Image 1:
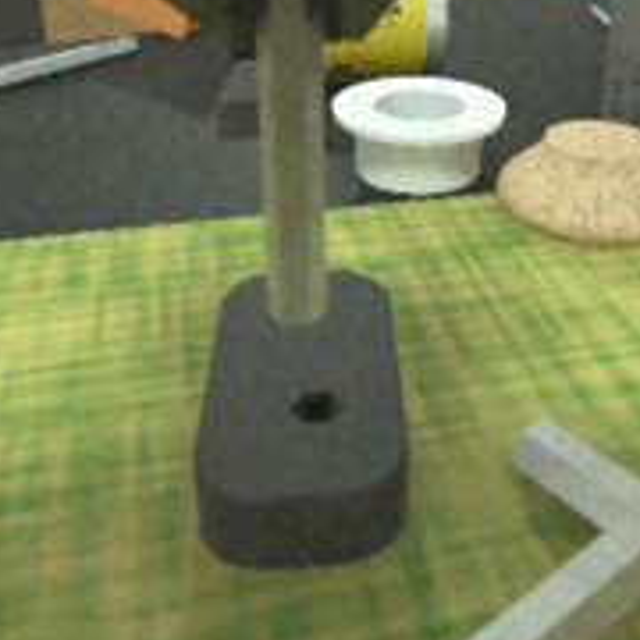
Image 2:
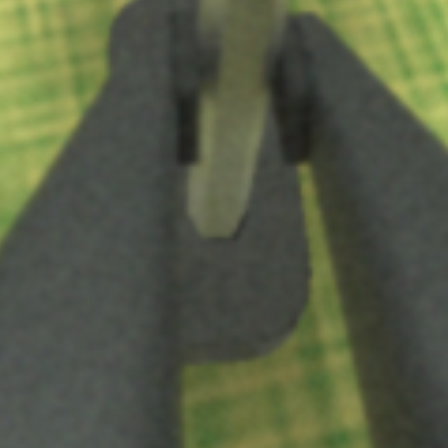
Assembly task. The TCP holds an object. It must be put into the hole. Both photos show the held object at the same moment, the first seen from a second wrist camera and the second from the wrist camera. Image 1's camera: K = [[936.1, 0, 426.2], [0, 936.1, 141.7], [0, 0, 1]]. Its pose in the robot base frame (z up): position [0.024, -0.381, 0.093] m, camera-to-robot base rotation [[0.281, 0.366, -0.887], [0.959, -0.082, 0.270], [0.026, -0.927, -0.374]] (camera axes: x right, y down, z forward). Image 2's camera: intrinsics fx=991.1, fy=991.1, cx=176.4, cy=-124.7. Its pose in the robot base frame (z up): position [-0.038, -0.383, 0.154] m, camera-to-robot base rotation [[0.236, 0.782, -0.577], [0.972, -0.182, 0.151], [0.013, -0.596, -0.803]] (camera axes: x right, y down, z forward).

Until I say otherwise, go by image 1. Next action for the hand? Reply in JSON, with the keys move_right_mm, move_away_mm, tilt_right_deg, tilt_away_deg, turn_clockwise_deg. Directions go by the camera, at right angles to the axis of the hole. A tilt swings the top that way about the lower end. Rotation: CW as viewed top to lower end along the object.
{"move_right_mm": 2.2, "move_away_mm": 5.2, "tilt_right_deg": 0, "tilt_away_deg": 0, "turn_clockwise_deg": -3}
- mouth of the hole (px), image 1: (317, 406)
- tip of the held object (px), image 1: (297, 314)
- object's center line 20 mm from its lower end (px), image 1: (293, 166)
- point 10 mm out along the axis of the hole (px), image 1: (315, 345)
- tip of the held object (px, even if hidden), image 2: (215, 212)
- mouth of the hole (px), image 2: (221, 215)
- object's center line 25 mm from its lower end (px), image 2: (226, 135)
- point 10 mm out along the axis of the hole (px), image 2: (225, 191)
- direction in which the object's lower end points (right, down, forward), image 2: [-0.01, 0.60, 0.80]
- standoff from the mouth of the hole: 18.3 mm
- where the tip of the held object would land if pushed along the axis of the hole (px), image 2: (210, 254)
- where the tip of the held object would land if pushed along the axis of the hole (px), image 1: (301, 433)
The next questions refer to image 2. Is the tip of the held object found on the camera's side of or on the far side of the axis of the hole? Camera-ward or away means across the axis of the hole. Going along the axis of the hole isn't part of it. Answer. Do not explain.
camera's side
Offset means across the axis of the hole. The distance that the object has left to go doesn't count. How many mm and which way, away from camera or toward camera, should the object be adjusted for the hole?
5.6 mm away from the camera.
